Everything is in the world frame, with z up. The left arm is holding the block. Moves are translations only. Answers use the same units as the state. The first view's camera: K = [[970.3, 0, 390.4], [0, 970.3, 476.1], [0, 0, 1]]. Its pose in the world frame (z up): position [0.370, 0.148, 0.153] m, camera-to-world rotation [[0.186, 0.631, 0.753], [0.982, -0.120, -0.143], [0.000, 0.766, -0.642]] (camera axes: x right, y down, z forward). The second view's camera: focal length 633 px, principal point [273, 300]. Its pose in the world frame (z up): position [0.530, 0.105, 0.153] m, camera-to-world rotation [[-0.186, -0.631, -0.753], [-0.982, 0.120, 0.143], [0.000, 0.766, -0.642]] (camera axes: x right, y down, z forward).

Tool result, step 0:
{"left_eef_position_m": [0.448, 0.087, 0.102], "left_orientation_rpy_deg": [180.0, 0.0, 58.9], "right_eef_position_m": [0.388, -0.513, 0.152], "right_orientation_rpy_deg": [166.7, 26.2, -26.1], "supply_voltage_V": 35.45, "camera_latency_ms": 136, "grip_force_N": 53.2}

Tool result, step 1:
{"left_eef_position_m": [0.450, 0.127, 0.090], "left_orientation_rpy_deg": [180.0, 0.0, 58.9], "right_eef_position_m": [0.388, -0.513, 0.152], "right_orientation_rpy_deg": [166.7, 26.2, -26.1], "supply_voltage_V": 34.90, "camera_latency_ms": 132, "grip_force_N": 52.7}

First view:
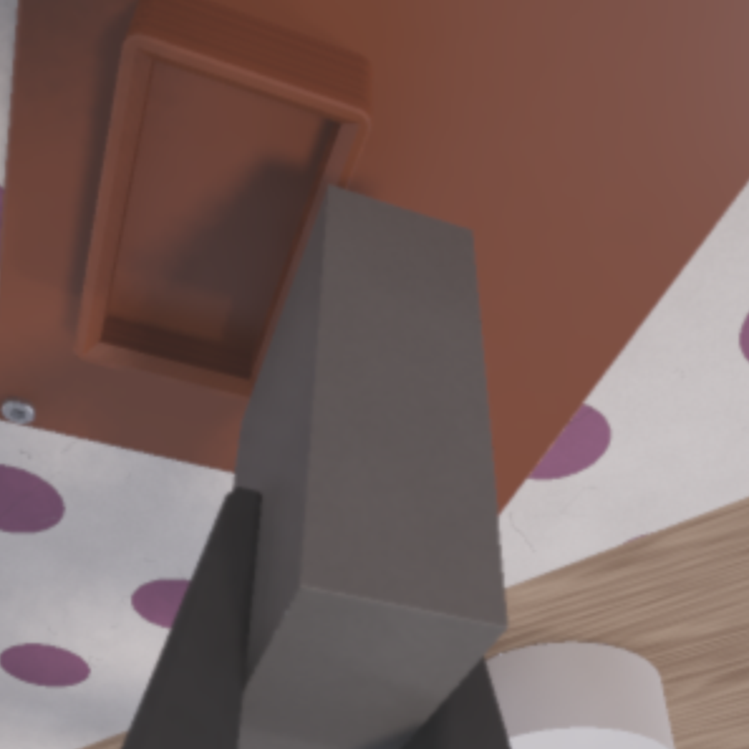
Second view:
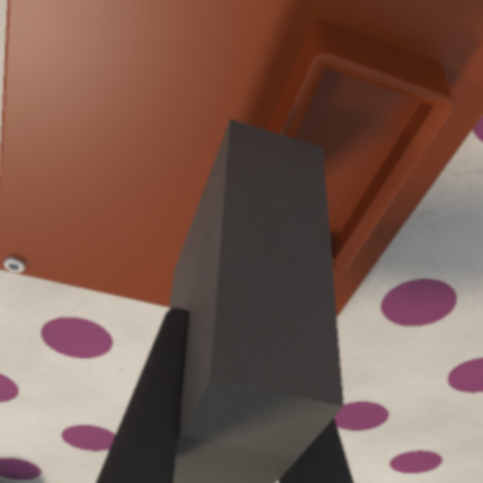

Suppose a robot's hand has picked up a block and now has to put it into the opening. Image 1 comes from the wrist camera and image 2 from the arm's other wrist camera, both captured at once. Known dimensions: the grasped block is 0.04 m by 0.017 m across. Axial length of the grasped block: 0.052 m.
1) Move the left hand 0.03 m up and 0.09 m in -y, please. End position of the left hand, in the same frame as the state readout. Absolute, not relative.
[0.450, 0.037, 0.120]

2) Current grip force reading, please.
52.7 N

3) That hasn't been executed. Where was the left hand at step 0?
[0.448, 0.087, 0.102]
